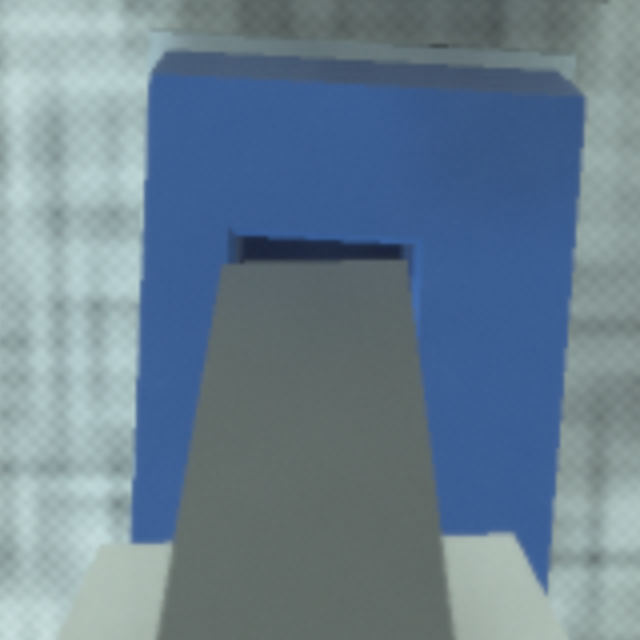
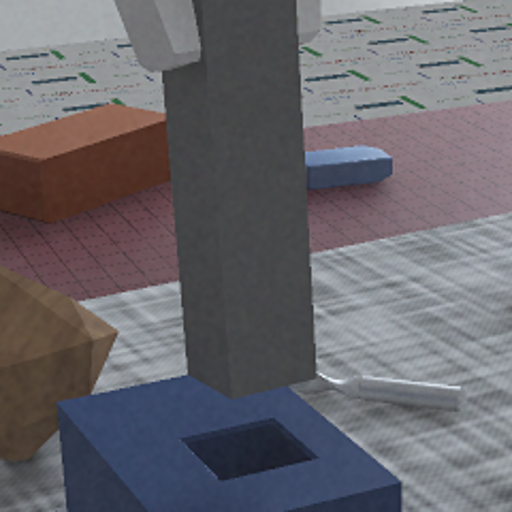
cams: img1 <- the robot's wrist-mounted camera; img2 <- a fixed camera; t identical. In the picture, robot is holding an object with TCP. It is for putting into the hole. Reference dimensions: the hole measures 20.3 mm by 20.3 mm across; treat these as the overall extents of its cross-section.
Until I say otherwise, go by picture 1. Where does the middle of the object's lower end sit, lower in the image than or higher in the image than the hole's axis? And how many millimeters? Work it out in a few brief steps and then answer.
Leading end at (316, 348), hole at (321, 328)
Gap along the axis ≈ 16.8 mm
Pushed straight in, it lands at (316, 313)
Its miss has a component of 15.1 px up in the image
Scale that way ≈ 8.53 px/mm
Offset = 15.1 / 8.53 = 1.8 mm
Answer: 1.8 mm higher
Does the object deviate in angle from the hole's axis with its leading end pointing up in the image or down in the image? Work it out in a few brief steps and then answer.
Leading end at (316, 348)
50 mm back along its center line: (312, 546)
If it were straight, that would be at (318, 494)
The difference has a component of 52.2 px down in the image
At about 11.61 px/mm, that's 52.2 / 11.61 = 4.5 mm
Its tail end leans asin(4.5 / 50) = 5° that way, so its leading end points up in the image
Answer: Up
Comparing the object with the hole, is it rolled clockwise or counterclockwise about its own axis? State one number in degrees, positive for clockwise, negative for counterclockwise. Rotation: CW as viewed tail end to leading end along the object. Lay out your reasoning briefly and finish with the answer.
Across its leading end, its midline runs from (225, 350) to (407, 347)
Matched to the hole, that would run from (225, 343) to (407, 353)
So it's rolled about 4° counterclockwise
Answer: -4
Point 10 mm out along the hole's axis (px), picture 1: (321, 349)
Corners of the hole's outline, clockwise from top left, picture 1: (236, 236), (415, 246), (404, 419), (228, 409)
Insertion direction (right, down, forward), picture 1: [0.00, -0.18, 0.98]
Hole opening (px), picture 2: (247, 448)
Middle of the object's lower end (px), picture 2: (251, 376)
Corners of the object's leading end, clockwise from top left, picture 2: (187, 374), (270, 355), (317, 378), (231, 399)
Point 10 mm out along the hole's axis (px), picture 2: (246, 404)
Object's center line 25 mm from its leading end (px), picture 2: (243, 256)
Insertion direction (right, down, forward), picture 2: [0.04, 0.90, 0.43]
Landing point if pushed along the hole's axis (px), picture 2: (254, 450)
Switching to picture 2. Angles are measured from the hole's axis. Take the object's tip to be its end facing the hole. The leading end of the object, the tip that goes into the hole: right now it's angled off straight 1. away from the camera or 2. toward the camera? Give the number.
2
